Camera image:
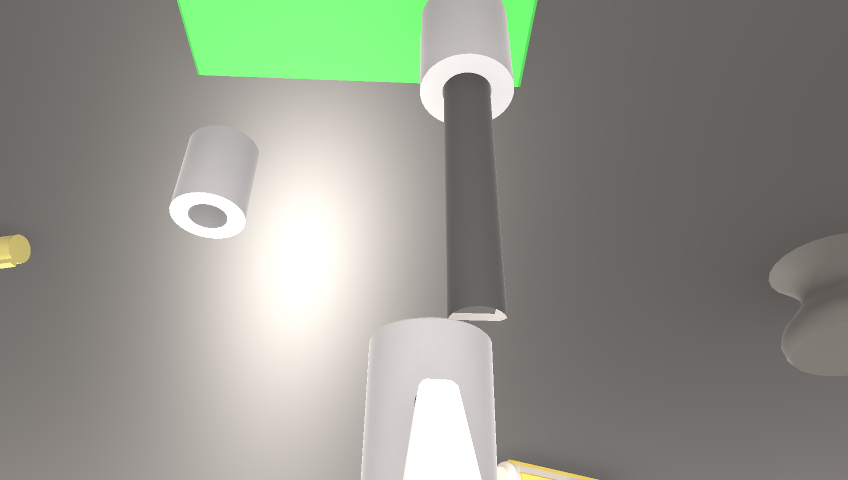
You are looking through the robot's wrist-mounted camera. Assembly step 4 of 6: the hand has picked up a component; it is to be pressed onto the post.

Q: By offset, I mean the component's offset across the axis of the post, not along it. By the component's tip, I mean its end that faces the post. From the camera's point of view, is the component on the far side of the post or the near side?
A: The far side
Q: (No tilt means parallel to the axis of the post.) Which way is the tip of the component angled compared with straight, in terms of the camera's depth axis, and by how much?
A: Toward the camera, 3.6°
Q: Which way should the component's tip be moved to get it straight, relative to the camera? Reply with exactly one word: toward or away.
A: away
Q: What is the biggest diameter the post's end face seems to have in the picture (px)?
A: 60 px
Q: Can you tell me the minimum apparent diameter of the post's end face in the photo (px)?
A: 30 px
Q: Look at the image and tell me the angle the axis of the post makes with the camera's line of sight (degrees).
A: 60.3 degrees
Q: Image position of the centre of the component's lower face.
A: (430, 343)
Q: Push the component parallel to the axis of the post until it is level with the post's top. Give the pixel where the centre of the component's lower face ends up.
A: (430, 328)
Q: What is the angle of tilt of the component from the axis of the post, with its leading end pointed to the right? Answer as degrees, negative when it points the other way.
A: 0.6
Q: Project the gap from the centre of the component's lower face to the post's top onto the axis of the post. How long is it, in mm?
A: 2.4 mm
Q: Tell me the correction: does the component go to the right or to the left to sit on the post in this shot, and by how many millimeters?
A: To the right, 6.4 millimeters
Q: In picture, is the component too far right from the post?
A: No
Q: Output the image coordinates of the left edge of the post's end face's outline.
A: (447, 322)
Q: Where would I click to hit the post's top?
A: (477, 321)
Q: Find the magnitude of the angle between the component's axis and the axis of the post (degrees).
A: 3.6 degrees
